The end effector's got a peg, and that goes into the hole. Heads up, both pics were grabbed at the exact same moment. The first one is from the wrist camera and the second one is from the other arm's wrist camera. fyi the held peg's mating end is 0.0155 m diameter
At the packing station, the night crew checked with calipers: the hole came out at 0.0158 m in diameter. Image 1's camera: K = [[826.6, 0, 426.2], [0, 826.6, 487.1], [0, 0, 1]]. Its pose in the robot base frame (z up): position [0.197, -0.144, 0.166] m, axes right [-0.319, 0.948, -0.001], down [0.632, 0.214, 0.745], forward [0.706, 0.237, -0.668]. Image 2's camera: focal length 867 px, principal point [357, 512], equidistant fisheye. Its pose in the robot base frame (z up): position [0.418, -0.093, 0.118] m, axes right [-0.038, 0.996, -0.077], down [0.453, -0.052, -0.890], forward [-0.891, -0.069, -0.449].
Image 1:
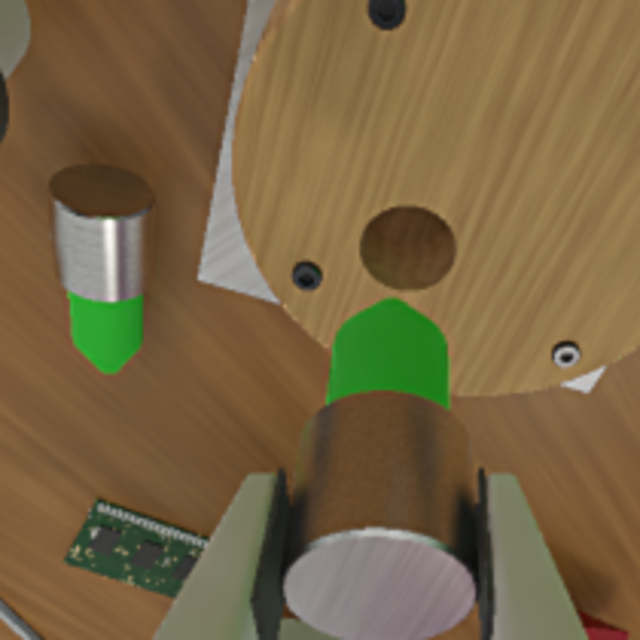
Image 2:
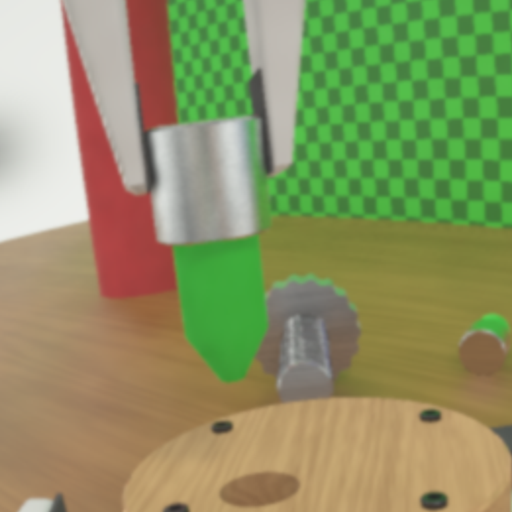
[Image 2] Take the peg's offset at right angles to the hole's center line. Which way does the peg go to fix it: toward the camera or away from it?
Toward the camera, 3.6 mm.
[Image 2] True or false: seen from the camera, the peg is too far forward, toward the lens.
False
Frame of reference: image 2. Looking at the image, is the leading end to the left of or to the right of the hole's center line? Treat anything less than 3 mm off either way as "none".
none
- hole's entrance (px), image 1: [408, 250]
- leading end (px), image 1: [392, 310]
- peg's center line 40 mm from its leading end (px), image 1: [382, 535]
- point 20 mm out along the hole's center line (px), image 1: [405, 326]
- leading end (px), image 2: [232, 378]
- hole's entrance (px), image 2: [259, 488]
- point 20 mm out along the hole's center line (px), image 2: [246, 390]
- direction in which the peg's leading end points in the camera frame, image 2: [0.07, 0.88, 0.46]
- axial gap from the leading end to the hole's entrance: 21.6 mm
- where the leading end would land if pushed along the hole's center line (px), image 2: [247, 482]
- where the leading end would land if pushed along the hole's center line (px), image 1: [396, 228]
